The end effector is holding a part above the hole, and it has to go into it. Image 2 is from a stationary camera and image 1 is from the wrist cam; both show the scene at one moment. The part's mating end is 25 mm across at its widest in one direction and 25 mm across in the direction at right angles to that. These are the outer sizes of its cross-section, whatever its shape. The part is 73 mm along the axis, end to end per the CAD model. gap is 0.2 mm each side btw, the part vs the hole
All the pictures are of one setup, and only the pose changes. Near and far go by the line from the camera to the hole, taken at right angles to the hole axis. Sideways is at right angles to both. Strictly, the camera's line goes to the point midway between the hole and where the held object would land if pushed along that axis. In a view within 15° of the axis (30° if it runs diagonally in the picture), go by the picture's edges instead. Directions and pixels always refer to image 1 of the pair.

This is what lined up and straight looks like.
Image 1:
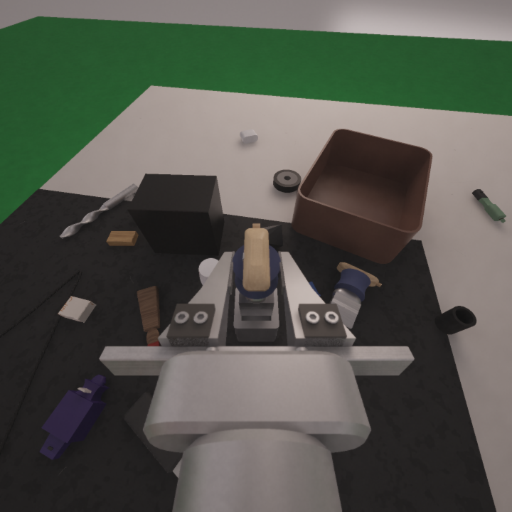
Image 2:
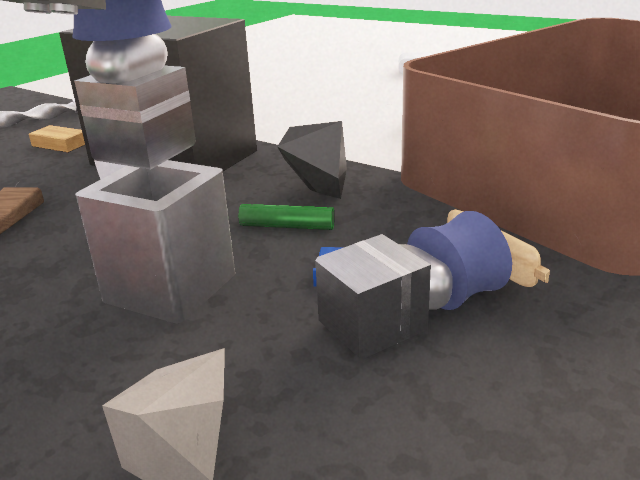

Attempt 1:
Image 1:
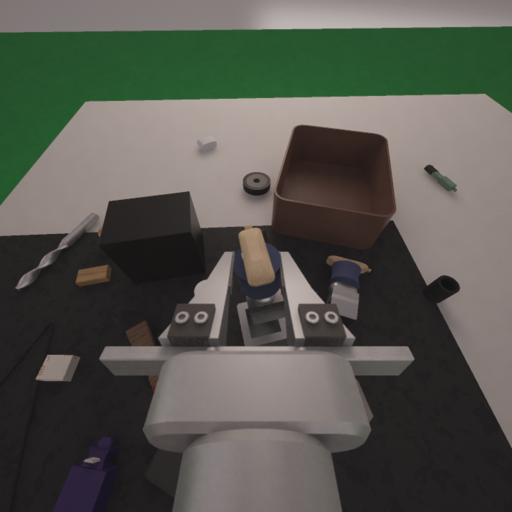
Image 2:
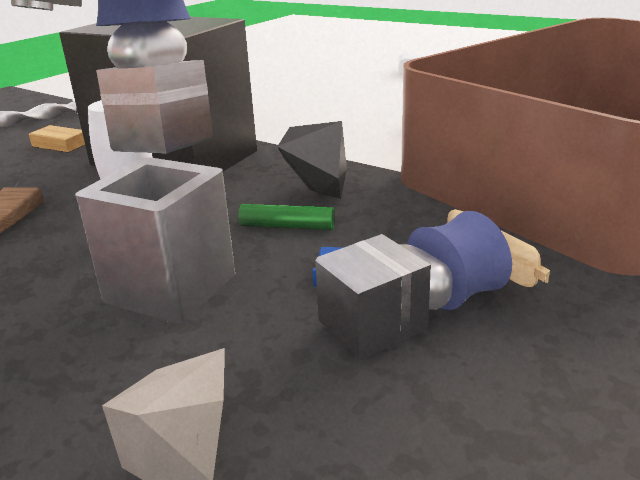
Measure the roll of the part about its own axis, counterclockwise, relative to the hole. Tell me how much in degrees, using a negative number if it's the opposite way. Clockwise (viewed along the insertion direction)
-2
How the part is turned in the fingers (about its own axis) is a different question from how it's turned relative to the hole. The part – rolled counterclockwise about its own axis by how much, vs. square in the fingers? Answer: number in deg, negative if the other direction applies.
11
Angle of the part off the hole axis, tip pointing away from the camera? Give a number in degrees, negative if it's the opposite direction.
-6
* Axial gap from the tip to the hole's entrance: 12.1 mm

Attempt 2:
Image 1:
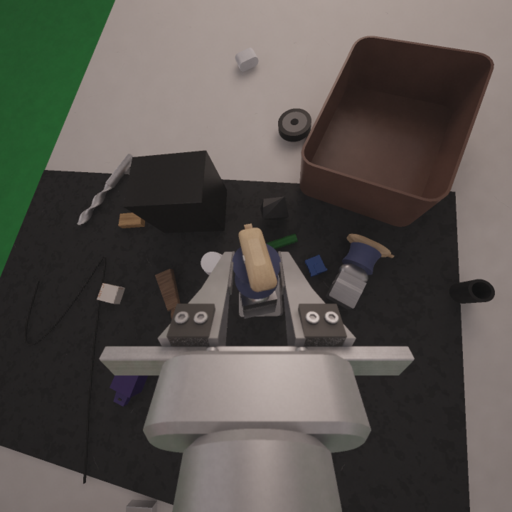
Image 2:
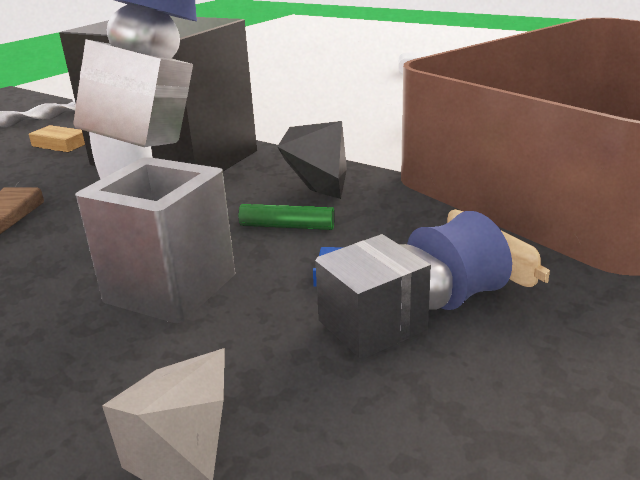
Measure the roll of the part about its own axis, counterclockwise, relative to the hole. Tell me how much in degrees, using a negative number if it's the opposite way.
13
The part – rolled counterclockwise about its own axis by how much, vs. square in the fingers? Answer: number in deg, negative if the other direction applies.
13
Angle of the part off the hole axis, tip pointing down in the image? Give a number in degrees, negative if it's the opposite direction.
20
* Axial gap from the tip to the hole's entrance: 19.4 mm

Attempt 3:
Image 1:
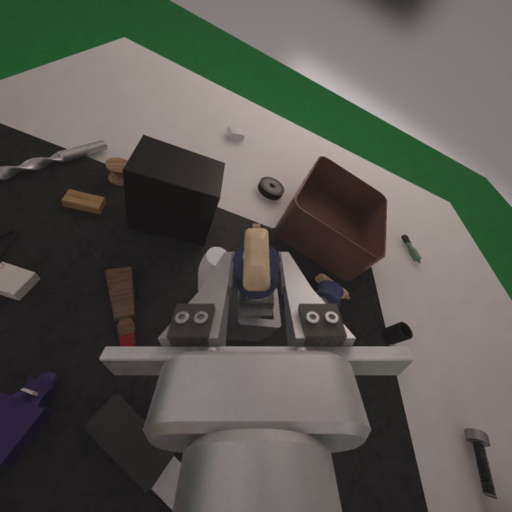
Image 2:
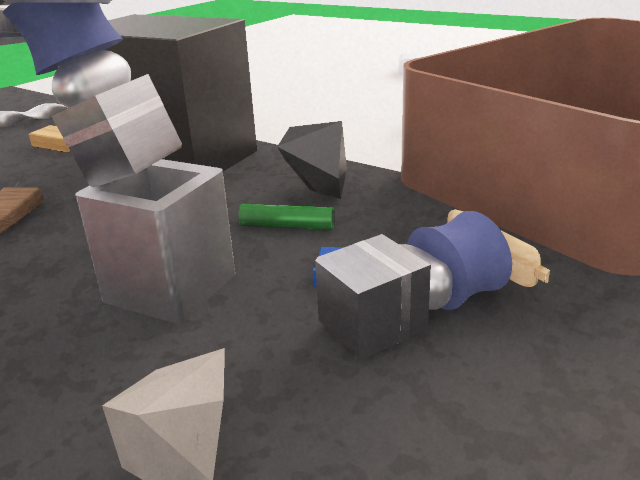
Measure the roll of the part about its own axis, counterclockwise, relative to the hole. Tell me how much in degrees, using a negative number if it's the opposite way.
-2
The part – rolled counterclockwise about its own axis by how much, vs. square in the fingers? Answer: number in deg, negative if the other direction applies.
0
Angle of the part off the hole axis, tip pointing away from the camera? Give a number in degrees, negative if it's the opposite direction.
16
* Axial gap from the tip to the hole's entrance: 4.9 mm
